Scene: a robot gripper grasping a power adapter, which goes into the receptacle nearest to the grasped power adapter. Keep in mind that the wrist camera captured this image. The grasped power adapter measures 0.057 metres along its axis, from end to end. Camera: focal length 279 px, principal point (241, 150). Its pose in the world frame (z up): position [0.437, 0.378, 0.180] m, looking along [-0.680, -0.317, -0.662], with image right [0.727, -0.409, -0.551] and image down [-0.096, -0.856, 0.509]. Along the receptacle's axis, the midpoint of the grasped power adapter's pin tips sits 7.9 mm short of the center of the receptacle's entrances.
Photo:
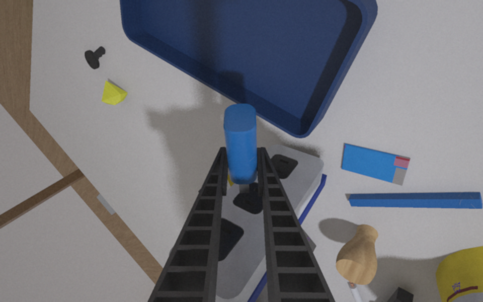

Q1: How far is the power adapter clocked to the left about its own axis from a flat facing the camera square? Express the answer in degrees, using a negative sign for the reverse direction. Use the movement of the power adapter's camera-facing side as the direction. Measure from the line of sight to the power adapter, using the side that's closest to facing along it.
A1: +3
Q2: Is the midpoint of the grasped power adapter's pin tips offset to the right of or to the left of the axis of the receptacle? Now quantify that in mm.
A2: Left, 6 mm
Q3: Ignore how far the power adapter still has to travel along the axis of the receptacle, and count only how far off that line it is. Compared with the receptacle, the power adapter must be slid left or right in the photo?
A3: Right
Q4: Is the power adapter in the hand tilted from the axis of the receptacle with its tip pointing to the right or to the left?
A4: Right
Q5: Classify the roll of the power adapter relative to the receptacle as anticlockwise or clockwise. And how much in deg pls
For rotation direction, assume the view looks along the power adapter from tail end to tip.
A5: Anticlockwise, 33°
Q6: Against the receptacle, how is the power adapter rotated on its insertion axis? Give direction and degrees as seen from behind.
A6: Anticlockwise 33°
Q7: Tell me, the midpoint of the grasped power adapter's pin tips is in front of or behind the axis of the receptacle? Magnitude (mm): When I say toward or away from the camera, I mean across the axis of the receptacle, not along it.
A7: Behind, 3 mm
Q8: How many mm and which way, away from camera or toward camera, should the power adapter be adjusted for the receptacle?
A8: 3 mm toward the camera.
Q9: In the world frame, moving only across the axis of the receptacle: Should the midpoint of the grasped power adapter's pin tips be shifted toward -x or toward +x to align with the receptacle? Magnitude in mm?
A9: +x, 6 mm
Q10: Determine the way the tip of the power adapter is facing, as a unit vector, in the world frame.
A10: [-0.52, -0.85, -0.14]
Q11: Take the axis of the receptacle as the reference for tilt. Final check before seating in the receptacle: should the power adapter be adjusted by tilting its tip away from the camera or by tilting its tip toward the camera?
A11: It should be adjusted by tilting its tip 9° toward the camera.
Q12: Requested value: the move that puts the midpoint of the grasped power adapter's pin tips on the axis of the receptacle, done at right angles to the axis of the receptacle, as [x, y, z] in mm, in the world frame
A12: [6.3, -3.4, -0.5]
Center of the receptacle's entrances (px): (254, 196)
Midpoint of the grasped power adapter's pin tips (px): (244, 184)
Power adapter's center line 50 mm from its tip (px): (240, 126)
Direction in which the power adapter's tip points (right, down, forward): [0.05, 0.70, 0.71]
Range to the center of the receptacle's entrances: 18.8 cm
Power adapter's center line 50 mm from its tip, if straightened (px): (243, 118)
